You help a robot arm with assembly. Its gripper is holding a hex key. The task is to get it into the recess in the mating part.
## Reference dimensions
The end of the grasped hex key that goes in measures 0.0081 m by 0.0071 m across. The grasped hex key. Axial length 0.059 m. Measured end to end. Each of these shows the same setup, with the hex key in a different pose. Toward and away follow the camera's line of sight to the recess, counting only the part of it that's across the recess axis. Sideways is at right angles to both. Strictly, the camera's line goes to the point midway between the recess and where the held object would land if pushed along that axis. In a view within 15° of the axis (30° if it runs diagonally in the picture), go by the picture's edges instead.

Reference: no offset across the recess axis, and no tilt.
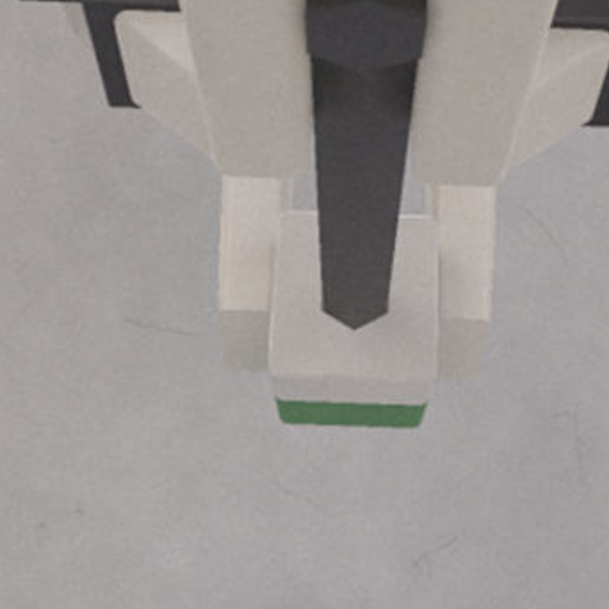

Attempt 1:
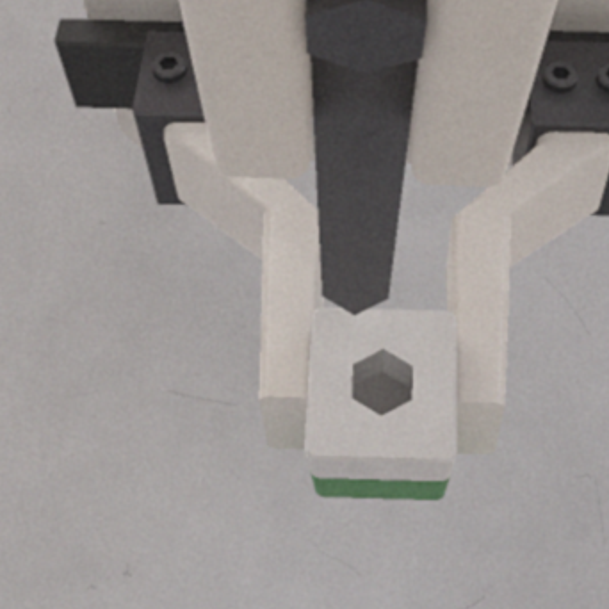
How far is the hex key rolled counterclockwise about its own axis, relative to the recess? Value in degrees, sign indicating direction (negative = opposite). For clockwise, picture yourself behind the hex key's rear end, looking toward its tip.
0
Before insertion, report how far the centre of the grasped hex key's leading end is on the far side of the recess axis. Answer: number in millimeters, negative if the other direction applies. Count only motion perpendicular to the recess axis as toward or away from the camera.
5
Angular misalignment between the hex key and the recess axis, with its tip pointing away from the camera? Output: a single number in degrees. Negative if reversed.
2

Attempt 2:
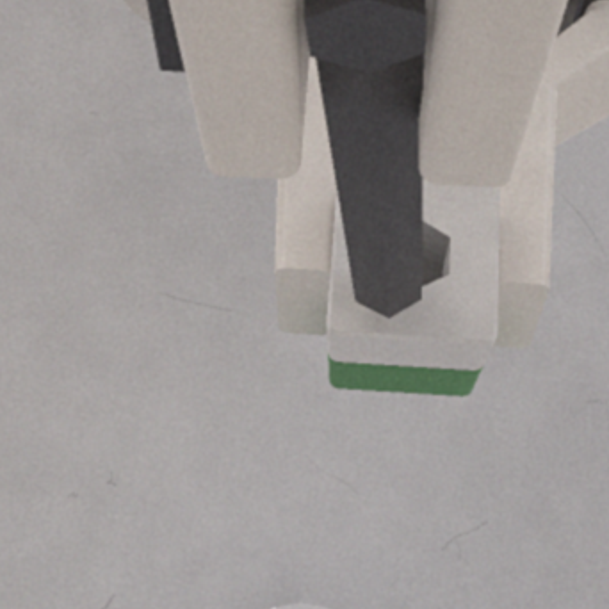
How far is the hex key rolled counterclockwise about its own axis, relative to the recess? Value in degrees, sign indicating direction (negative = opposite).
5
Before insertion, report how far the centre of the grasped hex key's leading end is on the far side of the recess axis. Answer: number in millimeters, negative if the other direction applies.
-4

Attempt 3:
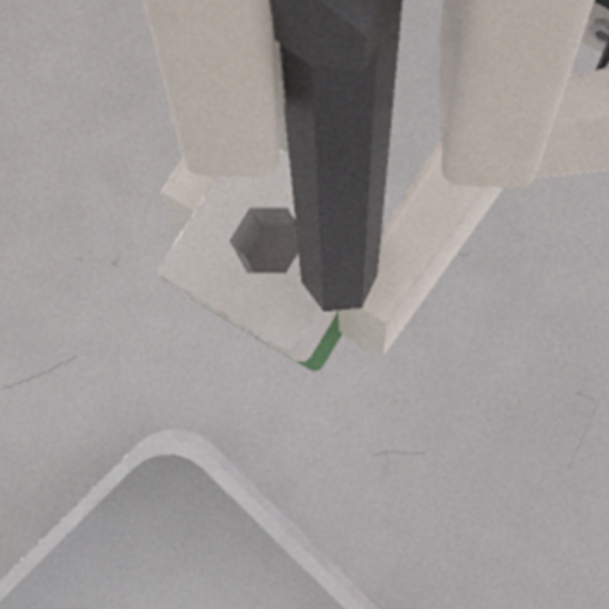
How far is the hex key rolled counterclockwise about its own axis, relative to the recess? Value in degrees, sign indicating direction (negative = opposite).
7
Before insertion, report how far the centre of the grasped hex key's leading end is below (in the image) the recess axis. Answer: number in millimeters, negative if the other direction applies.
5
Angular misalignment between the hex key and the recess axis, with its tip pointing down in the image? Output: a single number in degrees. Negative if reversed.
10

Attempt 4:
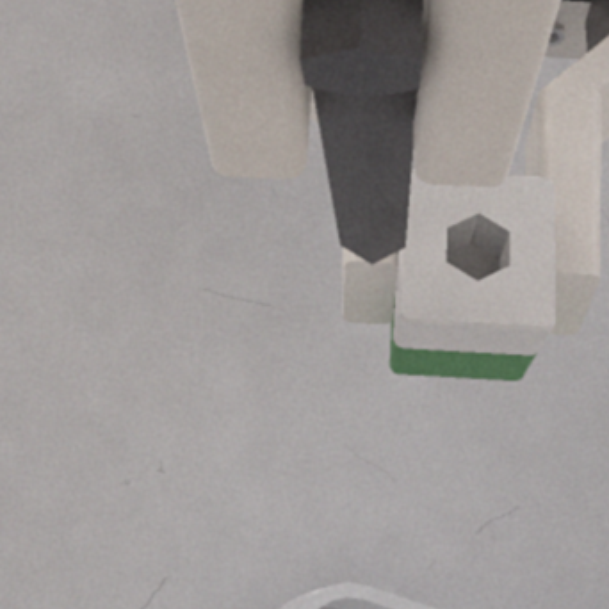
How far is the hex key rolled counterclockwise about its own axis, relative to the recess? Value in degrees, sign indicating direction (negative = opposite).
1
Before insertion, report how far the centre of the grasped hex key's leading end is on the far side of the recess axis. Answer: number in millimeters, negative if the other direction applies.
-4
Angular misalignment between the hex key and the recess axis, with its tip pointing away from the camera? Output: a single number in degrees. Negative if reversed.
9

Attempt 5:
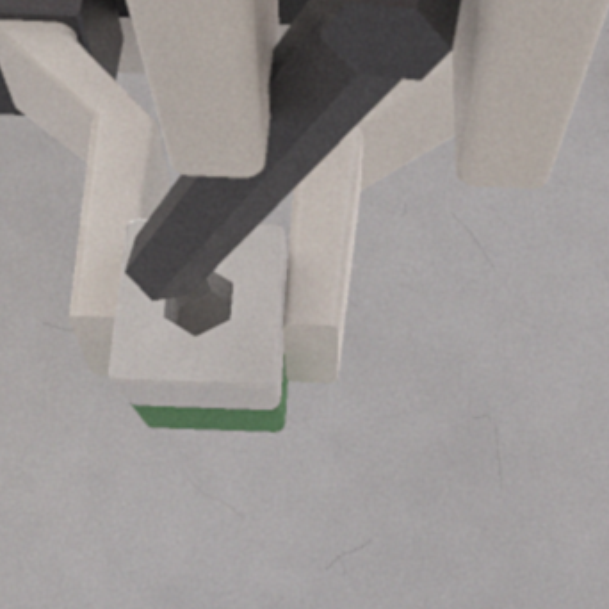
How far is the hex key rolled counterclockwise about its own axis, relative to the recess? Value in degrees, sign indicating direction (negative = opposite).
-10
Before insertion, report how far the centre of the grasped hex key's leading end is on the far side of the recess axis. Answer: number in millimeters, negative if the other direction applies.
1

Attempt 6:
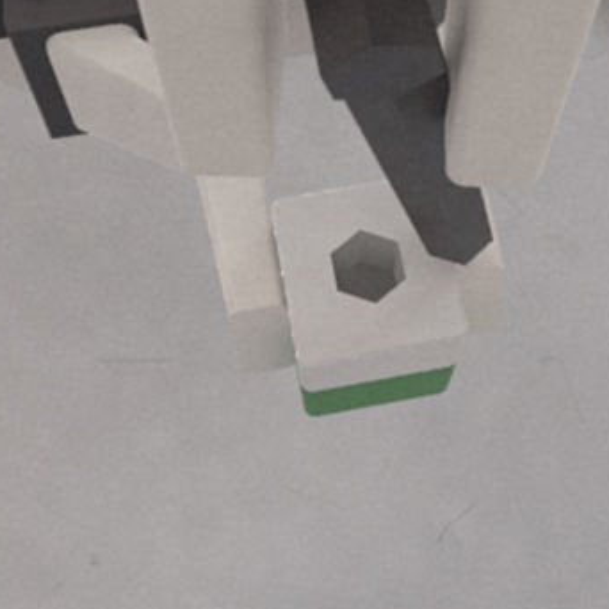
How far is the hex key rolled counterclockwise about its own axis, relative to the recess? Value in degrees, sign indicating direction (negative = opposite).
0
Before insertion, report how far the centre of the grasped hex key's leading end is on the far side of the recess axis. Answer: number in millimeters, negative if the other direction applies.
5
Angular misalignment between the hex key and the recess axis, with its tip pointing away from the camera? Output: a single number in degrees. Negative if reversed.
10

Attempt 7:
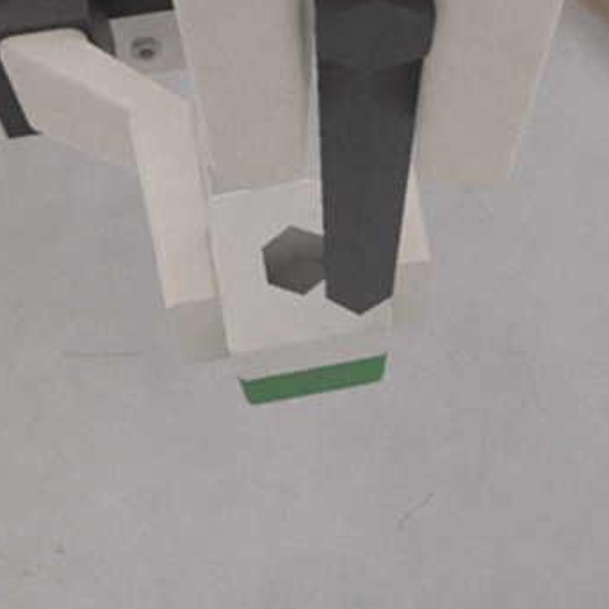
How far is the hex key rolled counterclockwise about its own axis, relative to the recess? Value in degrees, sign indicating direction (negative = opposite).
-9
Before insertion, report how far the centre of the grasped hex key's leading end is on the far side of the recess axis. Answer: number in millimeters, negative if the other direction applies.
-5
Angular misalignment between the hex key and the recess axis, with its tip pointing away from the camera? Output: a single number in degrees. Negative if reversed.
0
